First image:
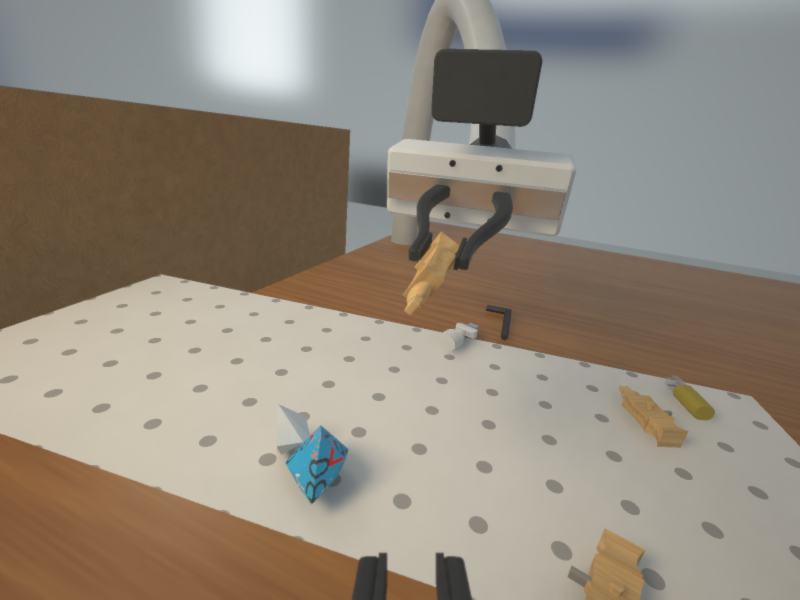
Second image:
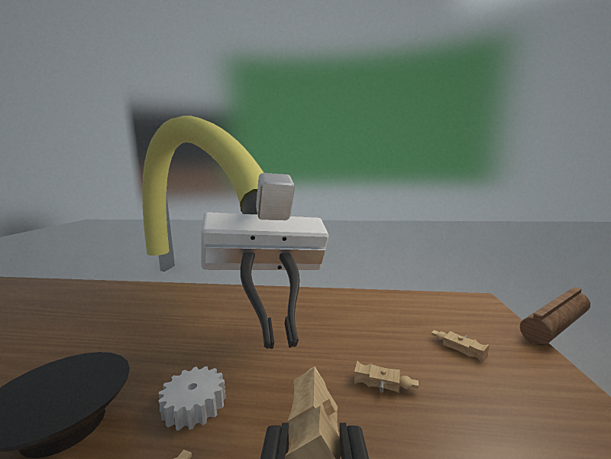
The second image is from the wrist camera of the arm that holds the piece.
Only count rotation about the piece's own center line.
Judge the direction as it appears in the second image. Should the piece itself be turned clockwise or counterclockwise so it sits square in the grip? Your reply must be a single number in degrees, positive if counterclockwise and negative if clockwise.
-30.8

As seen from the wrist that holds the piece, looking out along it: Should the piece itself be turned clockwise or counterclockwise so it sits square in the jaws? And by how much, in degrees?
30.8° clockwise

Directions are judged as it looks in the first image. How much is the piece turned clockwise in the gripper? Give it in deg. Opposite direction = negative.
30.8

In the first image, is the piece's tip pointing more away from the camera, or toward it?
Toward

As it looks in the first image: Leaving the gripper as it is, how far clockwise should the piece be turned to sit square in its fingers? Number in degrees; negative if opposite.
-30.8
